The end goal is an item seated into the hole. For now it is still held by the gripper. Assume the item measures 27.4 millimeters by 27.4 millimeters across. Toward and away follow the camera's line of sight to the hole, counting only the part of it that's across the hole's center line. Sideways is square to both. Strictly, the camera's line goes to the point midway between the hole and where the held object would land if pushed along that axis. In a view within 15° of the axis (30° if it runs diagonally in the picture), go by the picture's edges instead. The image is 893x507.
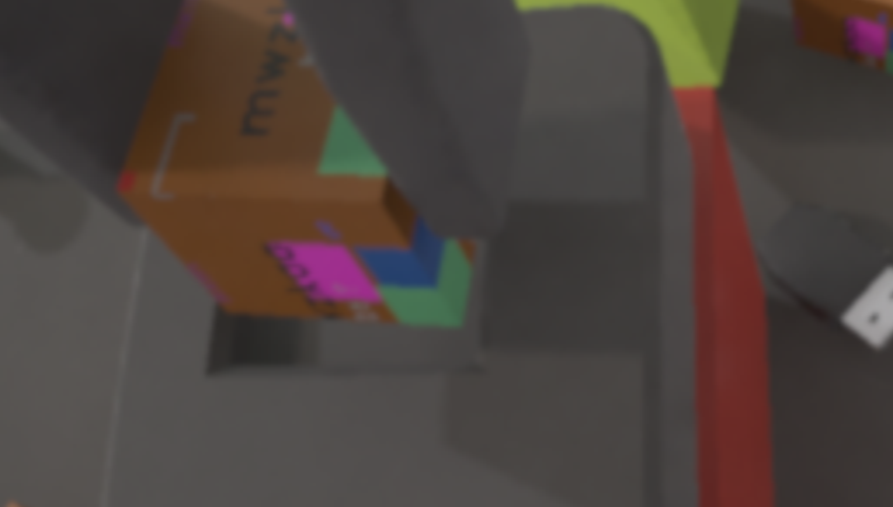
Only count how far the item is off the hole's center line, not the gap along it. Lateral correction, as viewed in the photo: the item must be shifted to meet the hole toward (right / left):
Left

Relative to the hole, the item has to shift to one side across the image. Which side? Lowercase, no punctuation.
left

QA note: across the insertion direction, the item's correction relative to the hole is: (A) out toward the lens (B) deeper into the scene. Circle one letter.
B

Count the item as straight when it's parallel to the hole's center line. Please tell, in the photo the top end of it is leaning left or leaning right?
right

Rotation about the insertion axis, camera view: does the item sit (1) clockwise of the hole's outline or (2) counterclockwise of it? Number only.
1

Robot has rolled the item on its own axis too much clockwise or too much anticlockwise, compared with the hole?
clockwise

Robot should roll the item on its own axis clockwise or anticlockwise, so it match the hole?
anticlockwise
